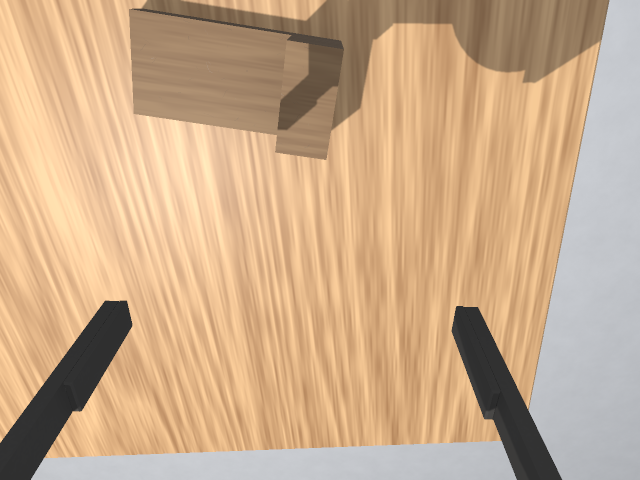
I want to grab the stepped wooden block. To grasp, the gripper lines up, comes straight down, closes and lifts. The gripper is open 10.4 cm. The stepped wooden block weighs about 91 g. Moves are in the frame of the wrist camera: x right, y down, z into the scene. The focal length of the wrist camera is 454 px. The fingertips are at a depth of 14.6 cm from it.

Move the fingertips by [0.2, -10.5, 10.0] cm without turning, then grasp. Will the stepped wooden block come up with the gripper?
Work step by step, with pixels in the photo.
Open fingertips: [211, 90] and [402, 93]
Their height above the table: 2.2 cm
Way in: clear.
The fingers overlap it by 2.8 cm from their tips.
Width at the pads: 2.7 cm
Once gripped, the pads press on it about 5° from head-on.
Weight: about 91 g
Center of mass: [257, 83], 2.8 cm horizontally from the middle of where it's gripped
The pads can hold that.
Answer: Yes.

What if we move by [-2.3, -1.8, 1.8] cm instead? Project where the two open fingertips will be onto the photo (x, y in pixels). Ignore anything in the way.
[87, 256] and [373, 260]

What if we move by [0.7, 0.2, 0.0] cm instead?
[153, 318] and [476, 324]

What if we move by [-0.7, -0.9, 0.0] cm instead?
[107, 284] and [430, 289]
